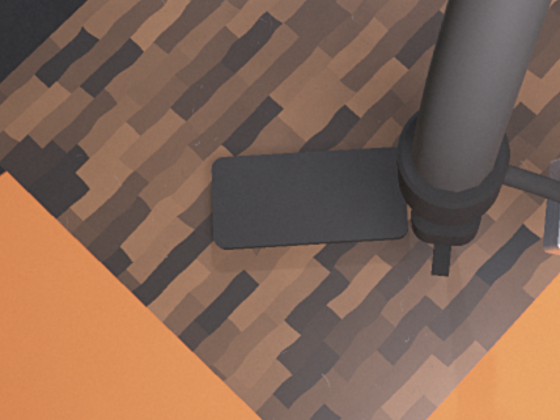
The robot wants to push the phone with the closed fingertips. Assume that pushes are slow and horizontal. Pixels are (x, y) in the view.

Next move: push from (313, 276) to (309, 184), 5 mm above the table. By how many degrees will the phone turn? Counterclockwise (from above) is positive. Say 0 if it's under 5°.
0
